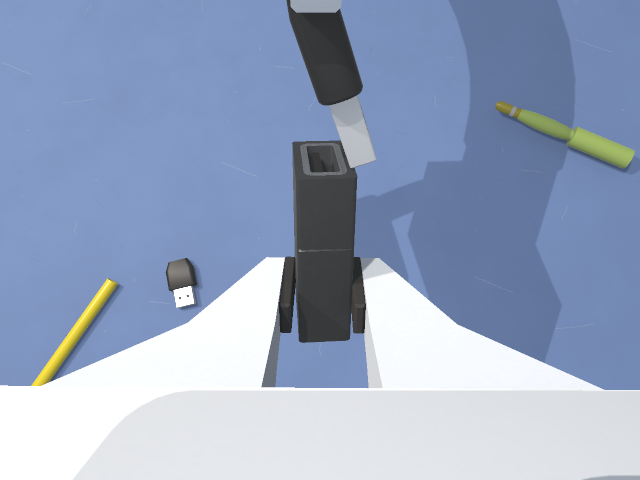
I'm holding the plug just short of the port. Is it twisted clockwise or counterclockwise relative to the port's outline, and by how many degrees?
Clockwise, 3 degrees.
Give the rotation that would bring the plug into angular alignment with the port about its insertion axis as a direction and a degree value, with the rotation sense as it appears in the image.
anticlockwise 3 deg
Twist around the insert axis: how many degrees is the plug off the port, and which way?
3°, clockwise
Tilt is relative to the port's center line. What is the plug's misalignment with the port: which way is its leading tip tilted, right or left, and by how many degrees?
Right, 19 degrees
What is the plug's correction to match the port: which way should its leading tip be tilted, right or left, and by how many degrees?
Left, 19 degrees
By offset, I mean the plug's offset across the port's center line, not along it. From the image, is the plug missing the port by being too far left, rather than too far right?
No
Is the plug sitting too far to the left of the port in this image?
No
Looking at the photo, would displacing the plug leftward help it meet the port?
Yes
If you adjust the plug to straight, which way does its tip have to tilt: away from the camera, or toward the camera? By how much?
Toward the camera, 3 degrees
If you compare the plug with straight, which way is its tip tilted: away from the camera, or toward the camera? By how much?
Away from the camera, 3 degrees
